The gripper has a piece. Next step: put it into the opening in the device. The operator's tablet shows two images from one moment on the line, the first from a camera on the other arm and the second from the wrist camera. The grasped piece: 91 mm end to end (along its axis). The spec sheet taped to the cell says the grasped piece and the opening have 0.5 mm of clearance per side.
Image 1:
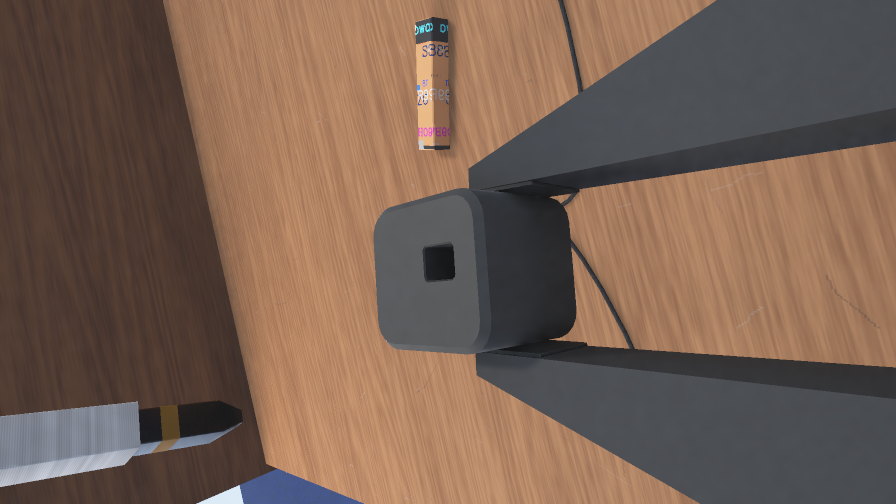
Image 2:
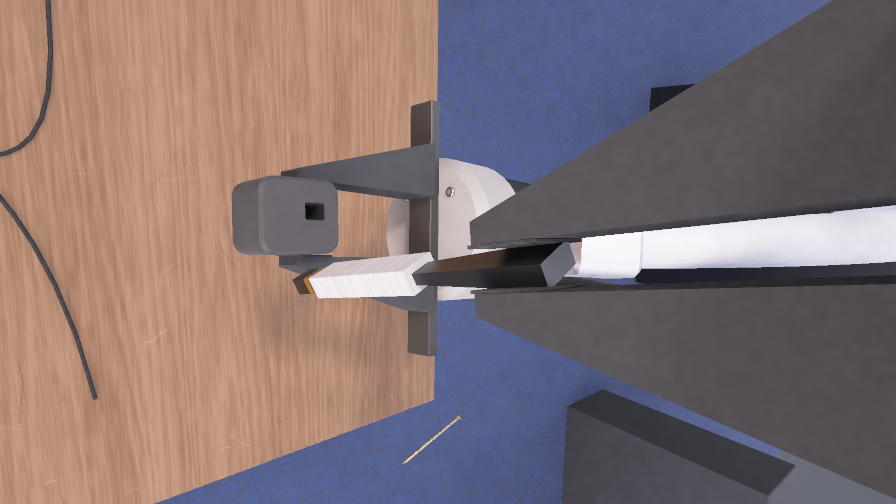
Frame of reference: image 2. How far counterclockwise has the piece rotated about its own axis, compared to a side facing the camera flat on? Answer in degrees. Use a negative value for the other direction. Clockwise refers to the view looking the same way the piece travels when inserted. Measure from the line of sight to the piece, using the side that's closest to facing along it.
+25
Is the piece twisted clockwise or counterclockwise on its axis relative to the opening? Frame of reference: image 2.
Counterclockwise
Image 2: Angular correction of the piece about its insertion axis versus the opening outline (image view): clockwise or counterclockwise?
clockwise
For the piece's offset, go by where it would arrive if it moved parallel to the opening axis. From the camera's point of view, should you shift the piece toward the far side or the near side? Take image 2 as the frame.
The far side
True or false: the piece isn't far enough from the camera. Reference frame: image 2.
True
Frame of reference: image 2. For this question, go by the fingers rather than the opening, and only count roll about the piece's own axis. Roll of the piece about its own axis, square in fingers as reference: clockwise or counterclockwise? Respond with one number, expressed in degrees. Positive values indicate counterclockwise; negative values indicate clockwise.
+26
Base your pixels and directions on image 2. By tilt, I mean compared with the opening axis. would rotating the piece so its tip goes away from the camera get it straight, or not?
yes
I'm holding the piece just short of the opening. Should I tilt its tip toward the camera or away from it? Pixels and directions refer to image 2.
Away from the camera.
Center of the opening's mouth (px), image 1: [438, 262]
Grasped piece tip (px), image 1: [239, 418]
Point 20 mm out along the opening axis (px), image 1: [334, 264]
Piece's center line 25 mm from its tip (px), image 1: [48, 445]
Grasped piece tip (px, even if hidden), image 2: [298, 282]
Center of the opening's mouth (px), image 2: [315, 211]
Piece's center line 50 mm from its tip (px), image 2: [407, 274]
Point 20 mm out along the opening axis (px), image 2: [345, 208]
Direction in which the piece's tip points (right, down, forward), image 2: [-0.71, 0.08, 0.70]
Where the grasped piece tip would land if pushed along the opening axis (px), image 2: [259, 279]
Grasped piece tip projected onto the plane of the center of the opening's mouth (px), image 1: [376, 389]
